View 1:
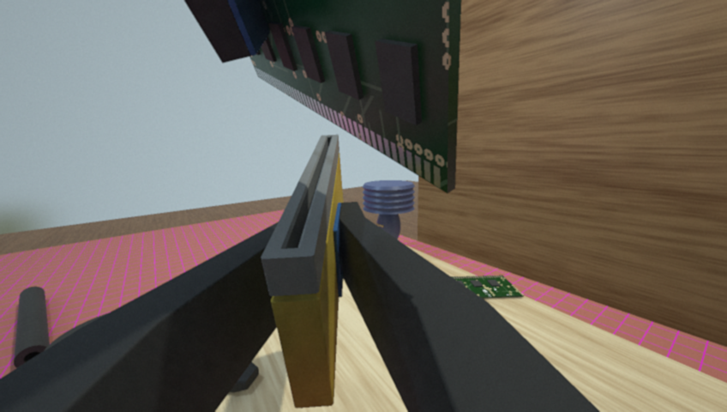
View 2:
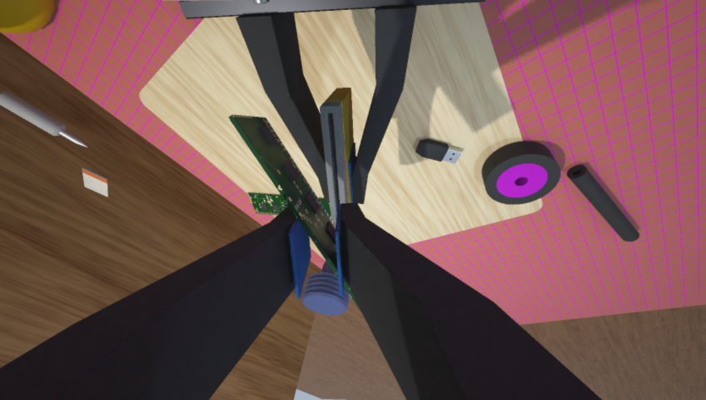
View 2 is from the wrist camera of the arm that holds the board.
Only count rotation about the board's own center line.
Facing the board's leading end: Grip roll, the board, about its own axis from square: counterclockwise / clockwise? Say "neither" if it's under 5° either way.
Clockwise
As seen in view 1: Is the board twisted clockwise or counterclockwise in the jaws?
Counterclockwise
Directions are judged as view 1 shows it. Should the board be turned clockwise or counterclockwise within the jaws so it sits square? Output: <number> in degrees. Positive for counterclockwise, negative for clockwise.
-28
